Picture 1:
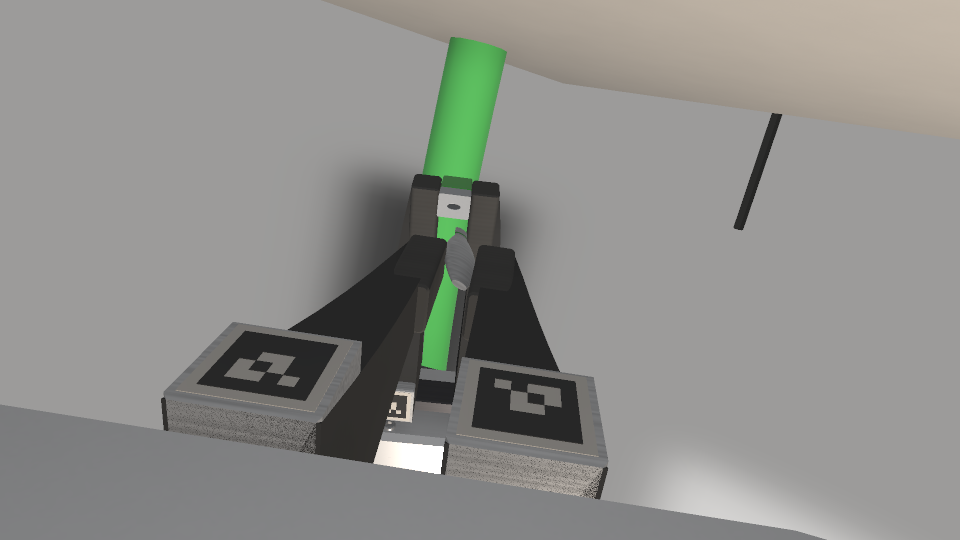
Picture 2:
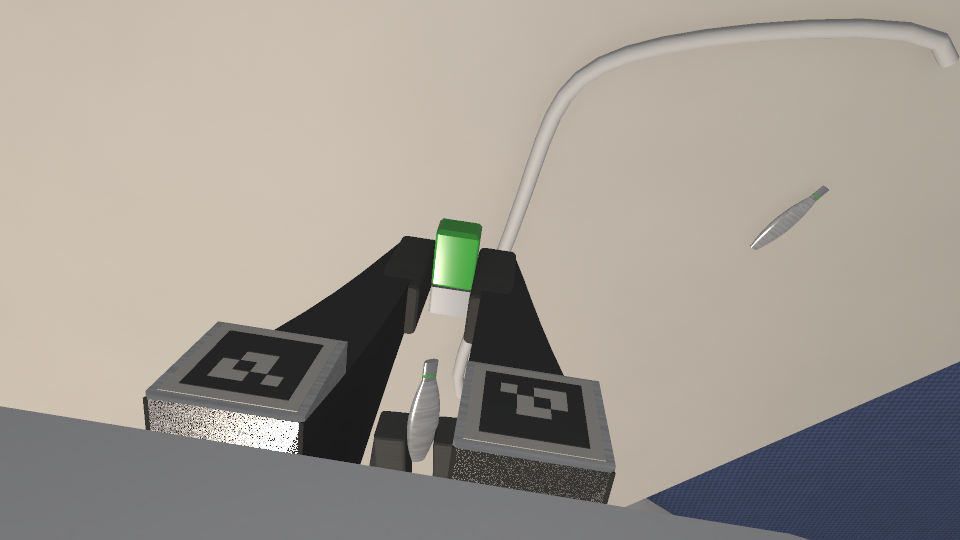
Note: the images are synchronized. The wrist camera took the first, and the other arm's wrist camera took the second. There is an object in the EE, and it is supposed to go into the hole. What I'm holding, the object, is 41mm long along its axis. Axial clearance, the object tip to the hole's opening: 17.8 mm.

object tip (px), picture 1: [461, 231]
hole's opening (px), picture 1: [453, 206]
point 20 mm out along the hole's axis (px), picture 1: [450, 226]
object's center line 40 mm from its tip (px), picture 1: [459, 283]
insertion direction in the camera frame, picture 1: [0.01, -0.40, 0.92]
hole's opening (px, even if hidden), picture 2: [450, 306]
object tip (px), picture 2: [431, 360]
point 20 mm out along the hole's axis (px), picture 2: [443, 364]
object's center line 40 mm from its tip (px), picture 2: [418, 457]
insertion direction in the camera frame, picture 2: [0.12, -0.85, -0.51]
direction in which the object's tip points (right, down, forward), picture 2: [0.14, -0.84, -0.53]
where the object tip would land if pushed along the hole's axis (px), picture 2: [437, 308]
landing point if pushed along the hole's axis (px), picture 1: [463, 213]
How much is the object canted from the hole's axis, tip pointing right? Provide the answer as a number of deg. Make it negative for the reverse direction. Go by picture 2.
1
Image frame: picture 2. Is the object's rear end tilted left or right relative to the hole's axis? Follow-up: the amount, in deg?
left, 1°
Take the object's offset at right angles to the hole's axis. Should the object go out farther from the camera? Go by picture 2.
Yes
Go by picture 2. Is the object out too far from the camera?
No
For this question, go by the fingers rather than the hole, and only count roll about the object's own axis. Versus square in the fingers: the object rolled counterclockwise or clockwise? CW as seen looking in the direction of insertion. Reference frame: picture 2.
clockwise
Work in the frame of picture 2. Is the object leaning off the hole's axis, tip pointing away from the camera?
no
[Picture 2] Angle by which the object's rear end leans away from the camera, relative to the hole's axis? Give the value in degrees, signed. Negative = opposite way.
2
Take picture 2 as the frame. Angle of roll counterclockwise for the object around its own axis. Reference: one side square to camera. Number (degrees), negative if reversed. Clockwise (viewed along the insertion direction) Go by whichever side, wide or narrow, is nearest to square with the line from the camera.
-24
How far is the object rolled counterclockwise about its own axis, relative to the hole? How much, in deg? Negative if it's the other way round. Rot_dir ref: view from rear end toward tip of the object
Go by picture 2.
-28
